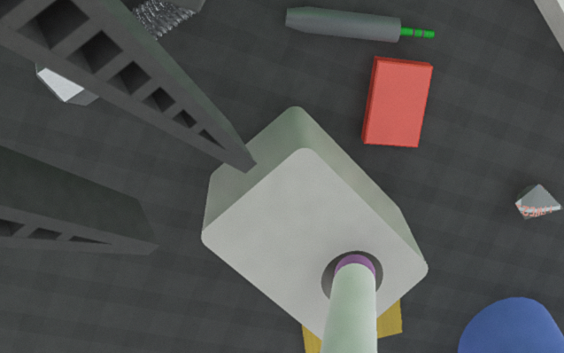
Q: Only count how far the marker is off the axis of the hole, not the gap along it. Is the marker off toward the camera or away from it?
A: toward

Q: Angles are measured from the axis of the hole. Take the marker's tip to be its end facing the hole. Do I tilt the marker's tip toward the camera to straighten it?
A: Yes.

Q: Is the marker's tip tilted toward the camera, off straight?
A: No.

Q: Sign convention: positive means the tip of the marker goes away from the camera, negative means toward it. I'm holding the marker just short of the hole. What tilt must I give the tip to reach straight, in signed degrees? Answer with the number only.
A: -18

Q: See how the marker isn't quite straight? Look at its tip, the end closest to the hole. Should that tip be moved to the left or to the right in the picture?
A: Left

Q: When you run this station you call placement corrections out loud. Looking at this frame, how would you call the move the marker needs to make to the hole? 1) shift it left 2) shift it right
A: 1
